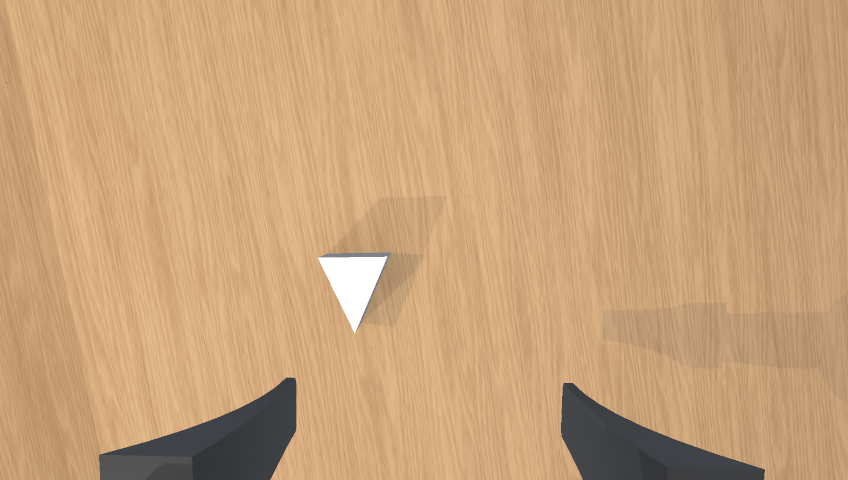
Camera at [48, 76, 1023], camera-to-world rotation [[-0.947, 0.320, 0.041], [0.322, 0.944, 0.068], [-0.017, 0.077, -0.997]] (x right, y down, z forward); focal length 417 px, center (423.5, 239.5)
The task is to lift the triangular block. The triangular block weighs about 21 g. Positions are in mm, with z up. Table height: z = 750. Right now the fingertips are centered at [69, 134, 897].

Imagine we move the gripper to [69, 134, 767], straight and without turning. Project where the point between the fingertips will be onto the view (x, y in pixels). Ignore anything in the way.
[429, 307]

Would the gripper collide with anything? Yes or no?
Yes

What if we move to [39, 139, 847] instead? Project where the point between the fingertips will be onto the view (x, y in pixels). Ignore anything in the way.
[498, 339]
